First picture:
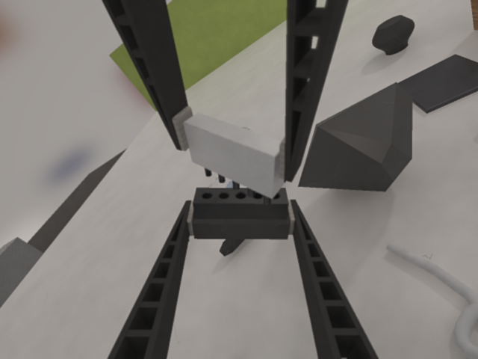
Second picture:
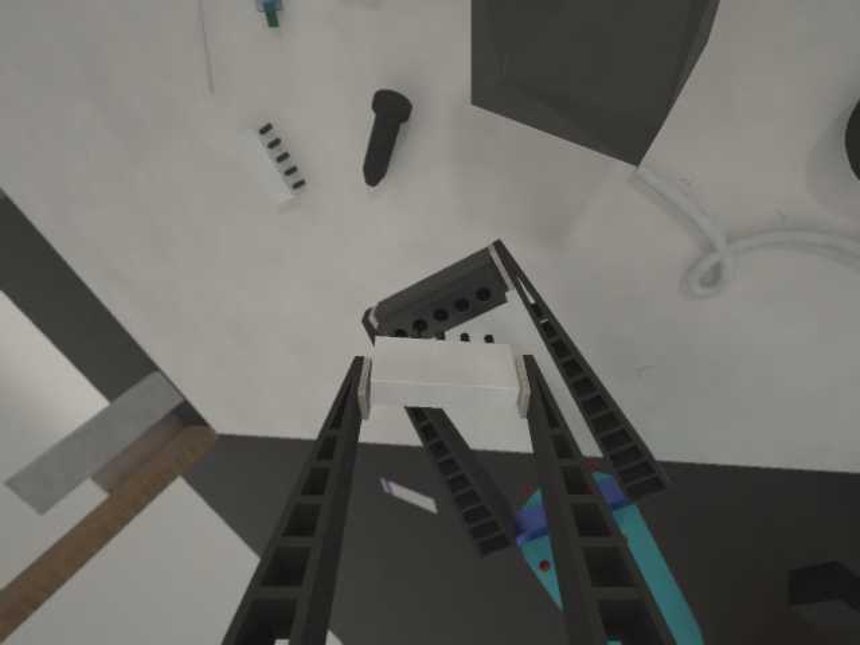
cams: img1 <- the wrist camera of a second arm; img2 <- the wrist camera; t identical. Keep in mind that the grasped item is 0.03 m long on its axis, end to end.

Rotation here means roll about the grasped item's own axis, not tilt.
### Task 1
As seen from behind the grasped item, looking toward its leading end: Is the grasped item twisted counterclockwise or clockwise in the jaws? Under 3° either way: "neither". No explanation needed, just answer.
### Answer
Clockwise

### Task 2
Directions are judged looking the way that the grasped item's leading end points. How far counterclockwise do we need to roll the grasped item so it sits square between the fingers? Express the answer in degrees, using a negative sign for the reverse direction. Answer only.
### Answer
7

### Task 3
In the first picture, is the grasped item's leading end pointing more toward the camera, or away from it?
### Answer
Away

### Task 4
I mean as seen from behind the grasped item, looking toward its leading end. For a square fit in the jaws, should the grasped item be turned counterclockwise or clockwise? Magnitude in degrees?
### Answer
Counterclockwise, 7°
